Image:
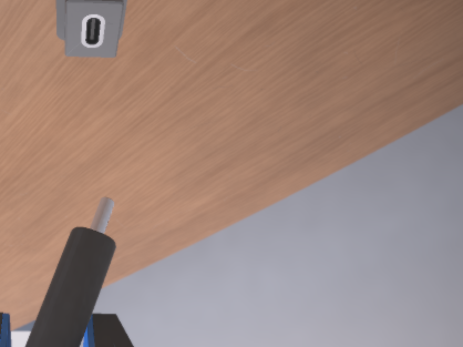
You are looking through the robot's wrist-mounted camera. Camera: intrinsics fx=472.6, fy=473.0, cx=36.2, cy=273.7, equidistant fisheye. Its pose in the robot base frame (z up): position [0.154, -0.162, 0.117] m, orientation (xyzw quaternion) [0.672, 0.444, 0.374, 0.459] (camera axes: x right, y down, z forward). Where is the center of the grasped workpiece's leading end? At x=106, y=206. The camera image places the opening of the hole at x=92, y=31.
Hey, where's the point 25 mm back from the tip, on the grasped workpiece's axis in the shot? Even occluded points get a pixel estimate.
x=56, y=336
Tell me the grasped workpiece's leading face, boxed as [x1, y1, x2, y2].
[98, 196, 114, 216]
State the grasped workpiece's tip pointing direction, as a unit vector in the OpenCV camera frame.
[0.37, -0.90, 0.24]
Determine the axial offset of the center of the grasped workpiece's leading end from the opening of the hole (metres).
0.0444 m
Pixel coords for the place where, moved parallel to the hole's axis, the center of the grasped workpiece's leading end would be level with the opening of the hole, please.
x=95, y=33
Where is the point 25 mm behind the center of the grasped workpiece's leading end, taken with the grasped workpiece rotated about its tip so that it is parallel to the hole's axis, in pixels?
x=109, y=345
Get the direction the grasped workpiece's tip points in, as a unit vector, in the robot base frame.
[0.11, 0.44, -0.89]
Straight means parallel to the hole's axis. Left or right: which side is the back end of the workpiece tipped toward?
Left
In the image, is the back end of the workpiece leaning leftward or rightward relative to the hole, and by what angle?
Leftward, 20°
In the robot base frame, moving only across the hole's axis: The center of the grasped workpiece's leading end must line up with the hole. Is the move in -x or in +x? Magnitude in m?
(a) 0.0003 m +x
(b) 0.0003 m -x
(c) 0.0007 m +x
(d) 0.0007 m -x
d
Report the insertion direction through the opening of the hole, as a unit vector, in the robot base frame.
[0.03, 0.11, -0.99]
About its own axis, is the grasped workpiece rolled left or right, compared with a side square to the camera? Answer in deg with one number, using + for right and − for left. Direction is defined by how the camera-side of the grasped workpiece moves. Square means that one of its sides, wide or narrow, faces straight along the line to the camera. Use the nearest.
-2
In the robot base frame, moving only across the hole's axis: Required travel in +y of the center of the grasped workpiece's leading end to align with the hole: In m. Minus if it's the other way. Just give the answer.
-0.0005
